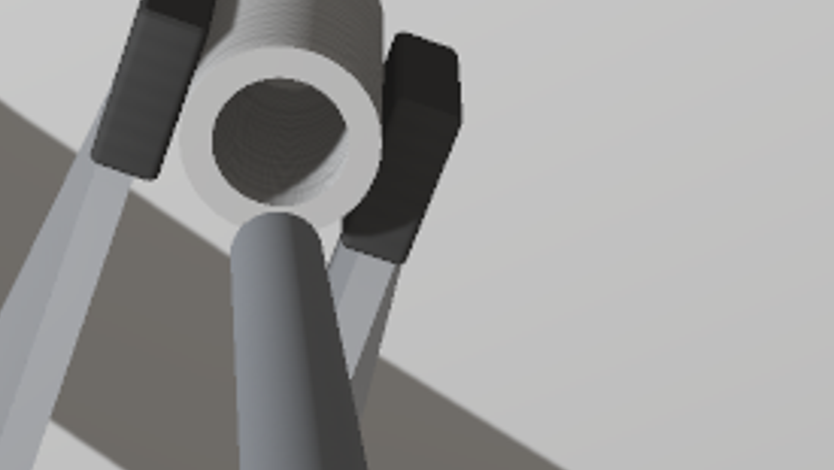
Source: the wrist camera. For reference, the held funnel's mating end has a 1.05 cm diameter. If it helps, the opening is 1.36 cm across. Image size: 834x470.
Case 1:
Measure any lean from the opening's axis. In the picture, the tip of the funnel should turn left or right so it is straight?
right
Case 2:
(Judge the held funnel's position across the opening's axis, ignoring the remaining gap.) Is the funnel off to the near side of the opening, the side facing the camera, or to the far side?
far
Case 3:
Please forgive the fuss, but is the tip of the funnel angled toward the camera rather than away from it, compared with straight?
Yes
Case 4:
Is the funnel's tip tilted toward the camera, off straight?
Yes.
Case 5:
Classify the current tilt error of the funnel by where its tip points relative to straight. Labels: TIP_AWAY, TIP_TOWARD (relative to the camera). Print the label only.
TIP_TOWARD
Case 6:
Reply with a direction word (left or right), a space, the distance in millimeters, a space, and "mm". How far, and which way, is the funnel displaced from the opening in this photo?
right 1 mm
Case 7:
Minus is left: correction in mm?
-1 mm
